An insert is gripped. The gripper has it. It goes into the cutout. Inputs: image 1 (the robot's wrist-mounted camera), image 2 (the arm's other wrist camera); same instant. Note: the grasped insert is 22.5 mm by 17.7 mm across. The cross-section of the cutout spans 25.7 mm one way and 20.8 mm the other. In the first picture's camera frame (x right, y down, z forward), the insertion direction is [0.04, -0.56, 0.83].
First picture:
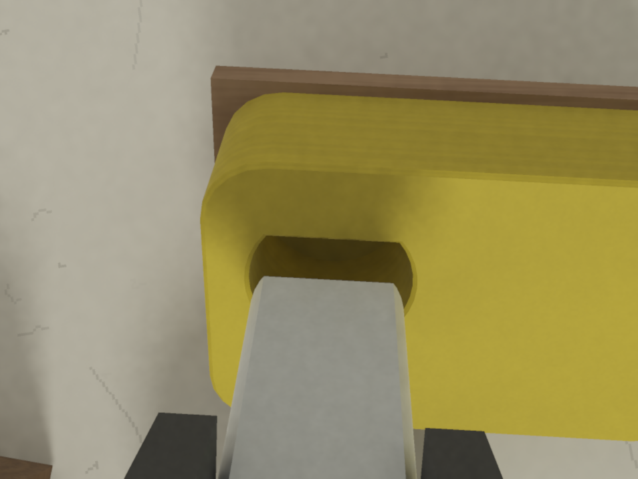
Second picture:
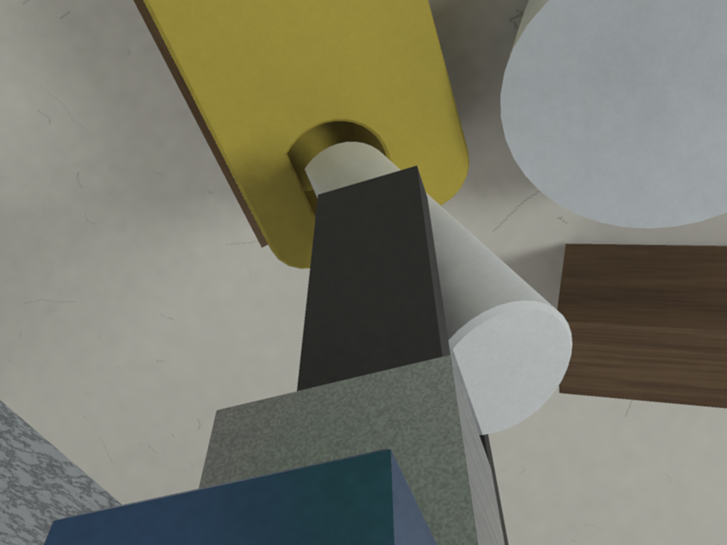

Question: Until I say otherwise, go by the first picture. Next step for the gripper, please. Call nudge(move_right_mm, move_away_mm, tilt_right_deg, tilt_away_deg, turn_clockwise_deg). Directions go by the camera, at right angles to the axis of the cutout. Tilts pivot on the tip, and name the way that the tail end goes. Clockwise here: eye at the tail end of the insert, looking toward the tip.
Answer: nudge(0.3, 0.3, 0, 0, 0)
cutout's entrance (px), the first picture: (330, 283)
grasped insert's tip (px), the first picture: (326, 311)
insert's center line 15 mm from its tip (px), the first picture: (322, 384)
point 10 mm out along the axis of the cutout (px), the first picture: (328, 325)
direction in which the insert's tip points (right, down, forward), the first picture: [0.04, -0.56, 0.83]
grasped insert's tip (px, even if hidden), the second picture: (345, 190)
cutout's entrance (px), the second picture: (336, 177)
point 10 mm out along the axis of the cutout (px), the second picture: (350, 194)
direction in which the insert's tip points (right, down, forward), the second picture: [-0.34, -0.47, 0.81]
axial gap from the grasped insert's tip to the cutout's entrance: 7.0 mm
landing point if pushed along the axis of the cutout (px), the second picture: (335, 179)
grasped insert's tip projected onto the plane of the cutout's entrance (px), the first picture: (328, 282)
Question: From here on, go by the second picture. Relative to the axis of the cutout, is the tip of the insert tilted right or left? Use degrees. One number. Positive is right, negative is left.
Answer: 0
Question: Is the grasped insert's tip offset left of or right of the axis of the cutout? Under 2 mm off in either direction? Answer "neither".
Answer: neither
